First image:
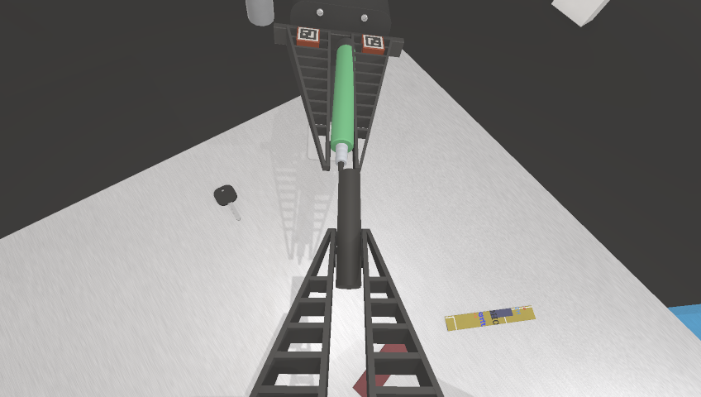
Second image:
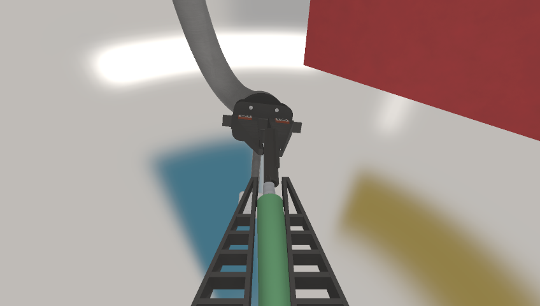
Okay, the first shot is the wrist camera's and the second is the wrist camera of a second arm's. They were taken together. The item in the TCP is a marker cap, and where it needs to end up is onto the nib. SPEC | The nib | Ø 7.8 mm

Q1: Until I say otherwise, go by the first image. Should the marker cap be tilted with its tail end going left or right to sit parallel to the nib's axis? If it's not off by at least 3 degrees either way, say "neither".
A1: neither
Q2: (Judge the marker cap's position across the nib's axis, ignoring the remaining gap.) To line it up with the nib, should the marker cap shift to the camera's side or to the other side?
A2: the other side
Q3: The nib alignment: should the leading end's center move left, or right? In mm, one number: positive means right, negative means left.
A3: -4.9
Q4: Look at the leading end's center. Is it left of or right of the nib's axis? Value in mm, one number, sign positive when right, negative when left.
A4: +4.9
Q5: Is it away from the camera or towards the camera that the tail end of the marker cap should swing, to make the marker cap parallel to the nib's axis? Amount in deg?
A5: Towards, 7 degrees
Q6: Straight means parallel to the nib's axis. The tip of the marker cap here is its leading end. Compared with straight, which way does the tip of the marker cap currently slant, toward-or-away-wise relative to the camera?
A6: Toward the camera
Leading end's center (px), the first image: (349, 173)
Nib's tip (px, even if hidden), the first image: (340, 174)
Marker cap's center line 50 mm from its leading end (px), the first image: (348, 269)
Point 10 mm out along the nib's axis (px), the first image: (339, 189)
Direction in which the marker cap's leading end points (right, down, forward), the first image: [0.01, -0.91, 0.41]
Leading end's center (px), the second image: (271, 183)
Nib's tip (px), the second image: (268, 176)
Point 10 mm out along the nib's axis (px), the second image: (267, 165)
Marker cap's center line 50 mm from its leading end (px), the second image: (270, 138)
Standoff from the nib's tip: 12.5 mm
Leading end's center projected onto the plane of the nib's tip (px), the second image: (272, 196)
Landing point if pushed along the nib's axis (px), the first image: (349, 154)
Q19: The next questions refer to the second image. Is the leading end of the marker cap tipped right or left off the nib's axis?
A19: Left
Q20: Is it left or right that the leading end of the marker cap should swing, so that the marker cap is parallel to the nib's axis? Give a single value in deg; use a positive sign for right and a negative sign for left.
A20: +2
